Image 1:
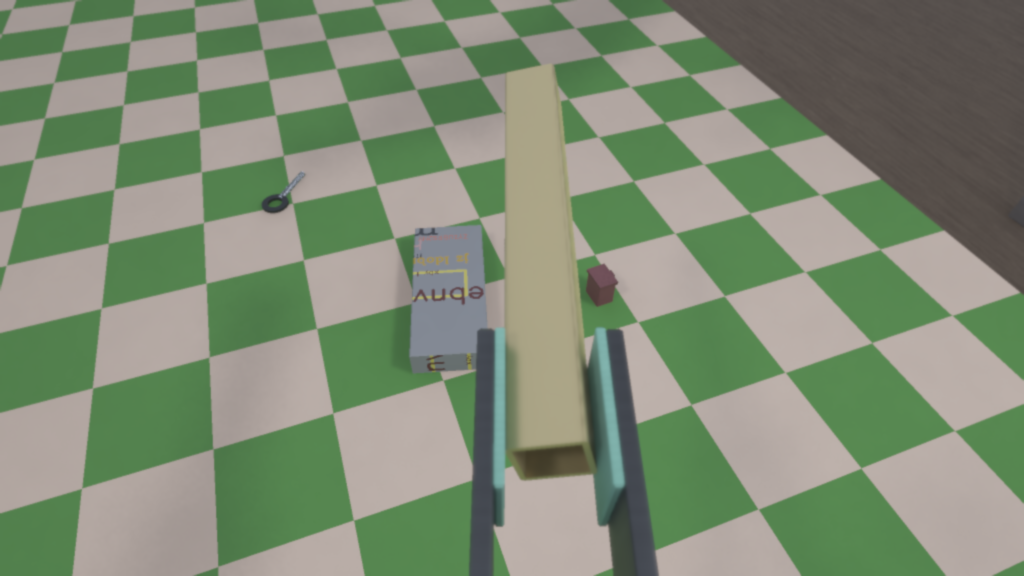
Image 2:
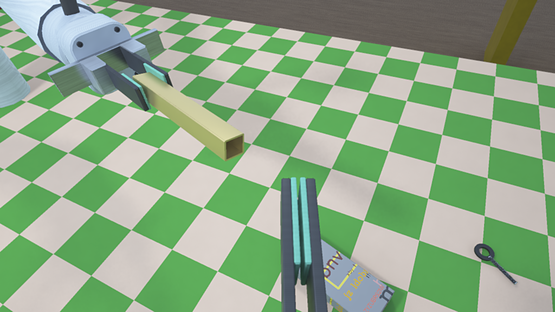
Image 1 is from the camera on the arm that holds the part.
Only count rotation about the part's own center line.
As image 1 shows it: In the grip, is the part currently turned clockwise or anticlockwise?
Anticlockwise
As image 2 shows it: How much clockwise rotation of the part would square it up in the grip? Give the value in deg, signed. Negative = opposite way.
-13
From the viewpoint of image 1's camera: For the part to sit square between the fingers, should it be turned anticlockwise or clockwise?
Clockwise
